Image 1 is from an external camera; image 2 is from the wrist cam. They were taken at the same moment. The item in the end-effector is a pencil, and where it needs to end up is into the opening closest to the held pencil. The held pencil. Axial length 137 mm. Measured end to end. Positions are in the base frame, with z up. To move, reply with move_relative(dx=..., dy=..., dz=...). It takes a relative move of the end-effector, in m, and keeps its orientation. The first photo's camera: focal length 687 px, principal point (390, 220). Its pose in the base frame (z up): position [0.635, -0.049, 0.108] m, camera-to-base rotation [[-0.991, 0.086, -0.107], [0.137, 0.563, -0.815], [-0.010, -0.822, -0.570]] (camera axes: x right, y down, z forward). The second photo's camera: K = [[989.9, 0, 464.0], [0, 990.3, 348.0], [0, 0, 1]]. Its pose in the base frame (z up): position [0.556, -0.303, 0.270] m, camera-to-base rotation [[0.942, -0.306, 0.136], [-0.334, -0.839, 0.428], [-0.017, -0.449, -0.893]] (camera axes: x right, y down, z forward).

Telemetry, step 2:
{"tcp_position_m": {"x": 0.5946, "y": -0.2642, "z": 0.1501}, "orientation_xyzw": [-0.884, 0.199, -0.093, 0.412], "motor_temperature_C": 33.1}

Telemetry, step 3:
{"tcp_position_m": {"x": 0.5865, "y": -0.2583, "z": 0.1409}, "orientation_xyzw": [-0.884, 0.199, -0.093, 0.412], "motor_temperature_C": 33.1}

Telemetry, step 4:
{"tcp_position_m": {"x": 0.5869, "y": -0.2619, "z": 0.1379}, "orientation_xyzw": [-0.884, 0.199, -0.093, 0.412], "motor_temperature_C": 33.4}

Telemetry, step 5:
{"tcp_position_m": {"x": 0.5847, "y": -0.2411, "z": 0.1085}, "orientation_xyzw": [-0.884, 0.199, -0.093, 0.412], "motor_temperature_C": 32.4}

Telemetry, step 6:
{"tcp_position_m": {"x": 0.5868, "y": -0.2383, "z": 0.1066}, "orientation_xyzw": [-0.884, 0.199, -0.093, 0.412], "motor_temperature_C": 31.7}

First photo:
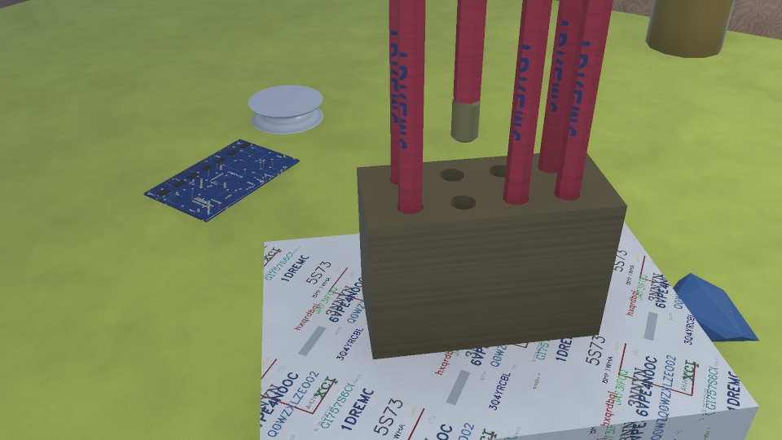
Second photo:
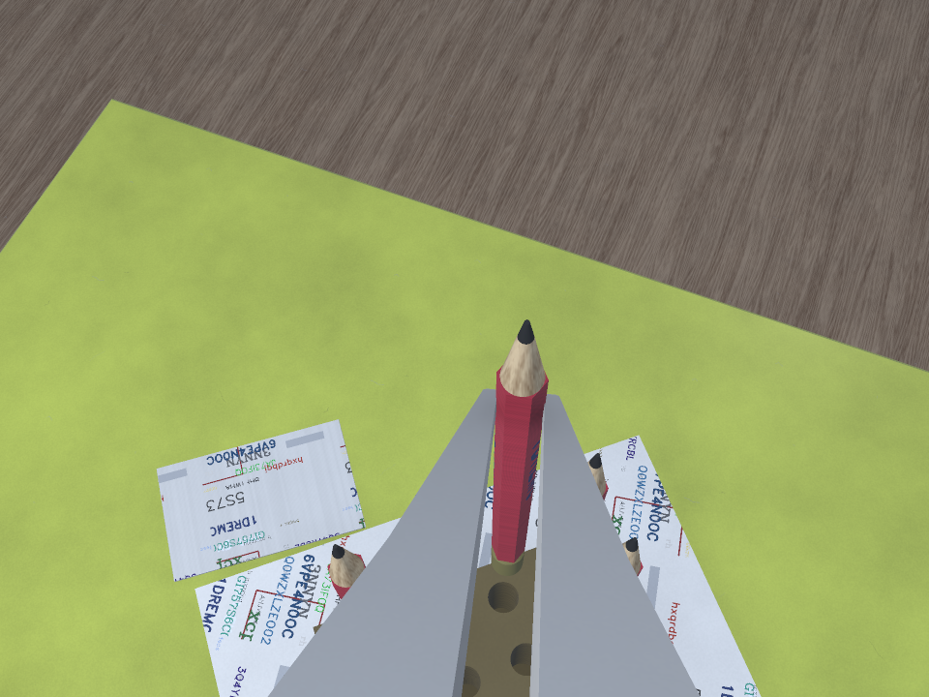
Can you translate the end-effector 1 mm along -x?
move_relative(dx=-0.0010, dy=0.0000, dz=0.0000)
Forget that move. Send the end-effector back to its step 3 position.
move_relative(dx=-0.0003, dy=-0.0200, dz=0.0343)
